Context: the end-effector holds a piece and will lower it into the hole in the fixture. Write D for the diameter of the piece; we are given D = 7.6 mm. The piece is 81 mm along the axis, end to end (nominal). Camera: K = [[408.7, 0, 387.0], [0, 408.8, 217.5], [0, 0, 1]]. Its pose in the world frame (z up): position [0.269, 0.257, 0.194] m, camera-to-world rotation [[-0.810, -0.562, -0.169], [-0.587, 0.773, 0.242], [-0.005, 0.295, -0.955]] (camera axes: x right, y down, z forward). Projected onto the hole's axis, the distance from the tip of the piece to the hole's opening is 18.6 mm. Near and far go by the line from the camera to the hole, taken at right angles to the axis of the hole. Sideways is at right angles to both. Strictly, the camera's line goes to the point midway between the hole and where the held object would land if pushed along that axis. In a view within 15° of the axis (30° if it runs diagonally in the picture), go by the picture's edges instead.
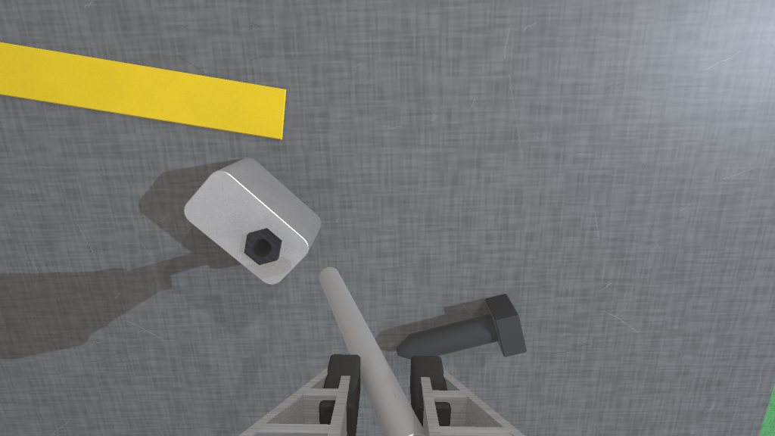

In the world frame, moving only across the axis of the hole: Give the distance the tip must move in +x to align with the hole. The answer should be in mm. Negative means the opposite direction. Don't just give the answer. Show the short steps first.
Move right ≈ -28.1 mm, along [-1.00, -0.09, 0.00]
Move away from the camera ≈ 11.8 mm, along [-0.09, 1.00, 0.00]
x: -28.1 × -1.0 + 11.8 × -0.09 = 27.0 mm
Answer: 27.0
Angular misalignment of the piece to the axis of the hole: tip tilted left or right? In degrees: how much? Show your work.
Tip at [329, 276]
50 mm back along its center line: [366, 355]
If it were straight, that would be at [301, 361]
The difference has a component of 54.4 px right
At about 3.8 px/mm, that's 54.4 / 3.8 = 14.3 mm
Its back end leans asin(14.3 / 50) = 17° that way, so its tip points left
Answer: Left, 17°
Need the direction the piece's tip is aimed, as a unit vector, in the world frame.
[0.27, 0.19, -0.94]
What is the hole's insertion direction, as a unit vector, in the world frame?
[0.00, 0.00, -1.00]
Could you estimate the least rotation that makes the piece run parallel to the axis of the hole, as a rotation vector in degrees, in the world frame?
[-11, 16, 0]
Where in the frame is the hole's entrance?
[262, 247]
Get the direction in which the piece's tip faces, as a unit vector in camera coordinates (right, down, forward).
[-0.33, -0.28, 0.90]
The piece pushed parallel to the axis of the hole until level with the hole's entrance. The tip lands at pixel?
[335, 257]
